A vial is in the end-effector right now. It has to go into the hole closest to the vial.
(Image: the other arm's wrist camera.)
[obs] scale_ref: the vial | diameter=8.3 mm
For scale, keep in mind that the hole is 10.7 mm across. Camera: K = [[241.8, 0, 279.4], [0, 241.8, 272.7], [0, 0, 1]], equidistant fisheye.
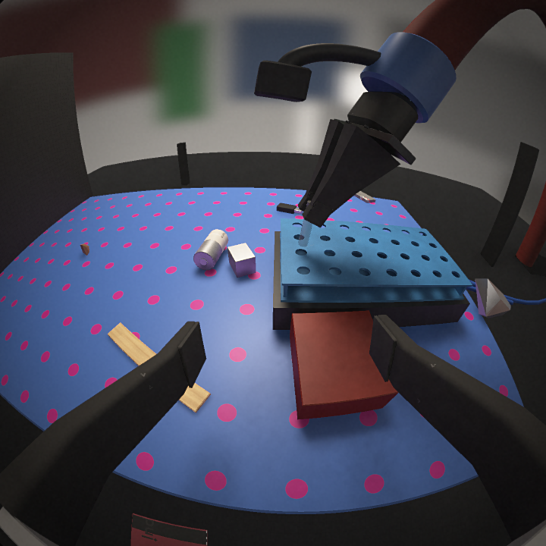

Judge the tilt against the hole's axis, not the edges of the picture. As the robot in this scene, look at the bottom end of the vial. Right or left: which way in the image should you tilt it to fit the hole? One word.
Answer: right
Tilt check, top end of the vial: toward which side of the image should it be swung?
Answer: Left
